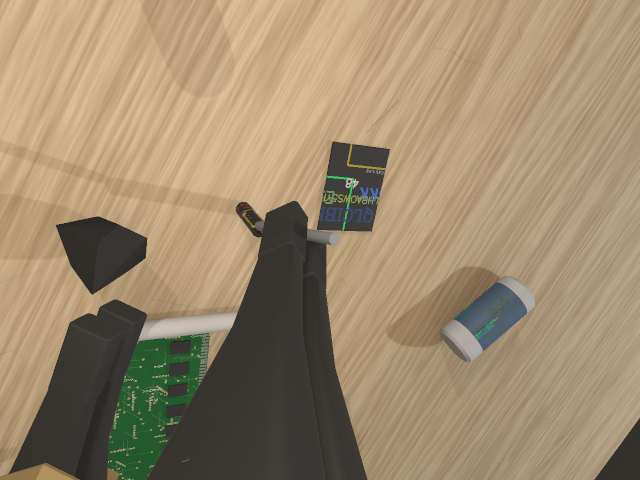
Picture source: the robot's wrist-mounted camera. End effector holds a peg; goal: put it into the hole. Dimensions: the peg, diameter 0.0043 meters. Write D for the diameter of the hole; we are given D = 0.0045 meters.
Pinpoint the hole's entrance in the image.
(259, 229)

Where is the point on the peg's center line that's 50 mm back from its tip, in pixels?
(319, 236)

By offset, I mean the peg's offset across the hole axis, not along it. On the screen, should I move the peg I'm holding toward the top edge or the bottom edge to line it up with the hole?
bottom

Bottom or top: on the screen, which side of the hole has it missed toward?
top

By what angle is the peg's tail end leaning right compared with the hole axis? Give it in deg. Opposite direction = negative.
12

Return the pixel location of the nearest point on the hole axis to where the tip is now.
(260, 229)

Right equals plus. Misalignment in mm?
-1 mm

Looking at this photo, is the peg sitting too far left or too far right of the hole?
It's sitting too far left.

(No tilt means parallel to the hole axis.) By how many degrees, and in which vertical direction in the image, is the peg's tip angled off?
13° down

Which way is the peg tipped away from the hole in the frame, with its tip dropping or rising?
dropping

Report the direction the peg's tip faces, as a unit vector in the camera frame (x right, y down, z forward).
[-0.57, -0.10, 0.82]

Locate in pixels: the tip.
(257, 225)

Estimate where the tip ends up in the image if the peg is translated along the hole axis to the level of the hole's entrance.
(256, 225)

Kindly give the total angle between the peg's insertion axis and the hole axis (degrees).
17°
